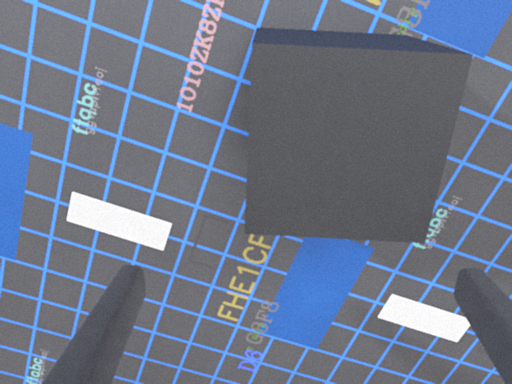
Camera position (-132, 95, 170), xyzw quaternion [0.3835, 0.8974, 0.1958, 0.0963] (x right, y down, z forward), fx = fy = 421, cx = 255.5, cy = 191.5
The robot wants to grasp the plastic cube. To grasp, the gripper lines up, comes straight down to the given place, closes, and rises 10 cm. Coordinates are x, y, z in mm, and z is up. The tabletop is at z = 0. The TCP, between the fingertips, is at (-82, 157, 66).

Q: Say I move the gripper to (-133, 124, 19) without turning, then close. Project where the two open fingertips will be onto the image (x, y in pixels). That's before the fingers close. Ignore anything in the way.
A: (192, 54) and (467, 53)

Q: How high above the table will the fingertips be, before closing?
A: 19 mm

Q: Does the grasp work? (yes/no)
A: yes

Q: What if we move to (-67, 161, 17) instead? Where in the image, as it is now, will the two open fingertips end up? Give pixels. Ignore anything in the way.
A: (162, 234) and (383, 235)

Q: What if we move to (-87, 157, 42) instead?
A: (170, 230) and (438, 231)

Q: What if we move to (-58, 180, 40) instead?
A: (173, 308) and (412, 311)

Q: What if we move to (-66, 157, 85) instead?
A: (93, 356) and (433, 360)
